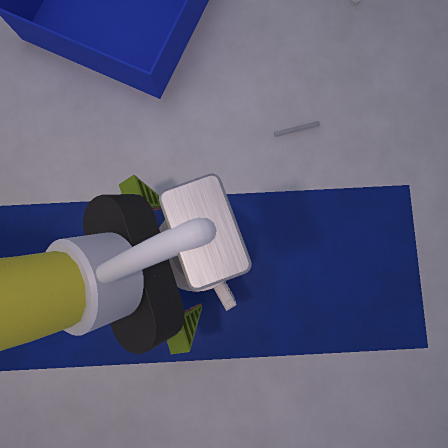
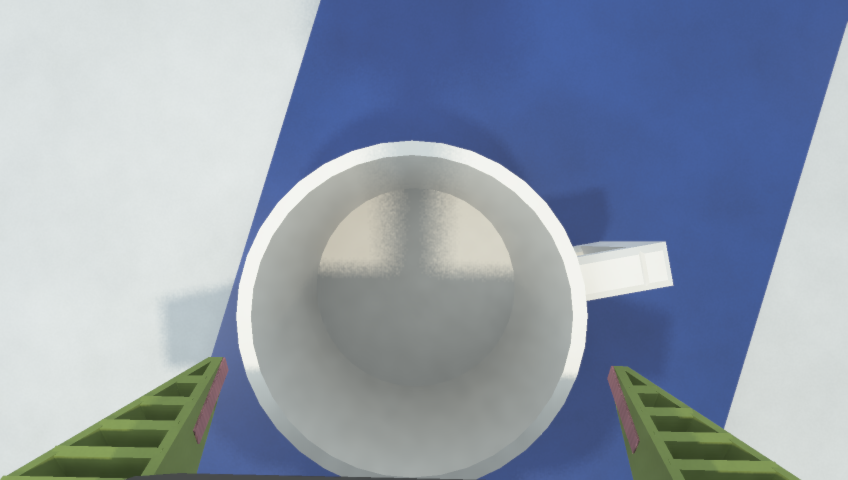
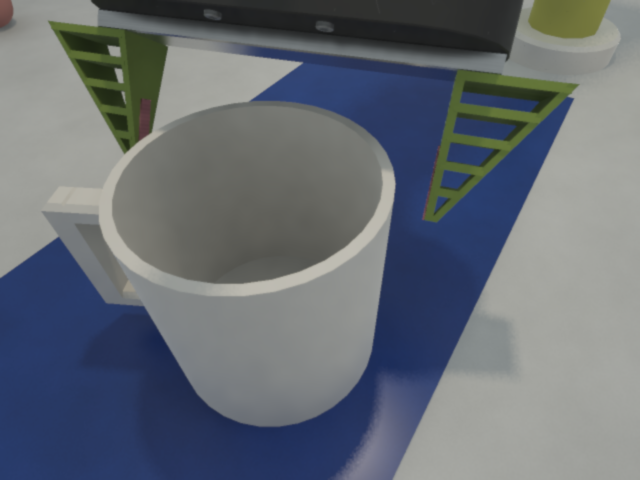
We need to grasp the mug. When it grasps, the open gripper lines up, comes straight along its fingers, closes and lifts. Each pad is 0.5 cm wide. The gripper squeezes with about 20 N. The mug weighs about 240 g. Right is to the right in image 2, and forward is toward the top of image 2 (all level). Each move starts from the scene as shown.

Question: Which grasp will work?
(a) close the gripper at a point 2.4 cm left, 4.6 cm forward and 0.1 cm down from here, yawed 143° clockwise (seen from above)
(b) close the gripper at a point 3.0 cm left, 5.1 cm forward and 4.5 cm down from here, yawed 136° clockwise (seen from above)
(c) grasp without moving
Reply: (c)
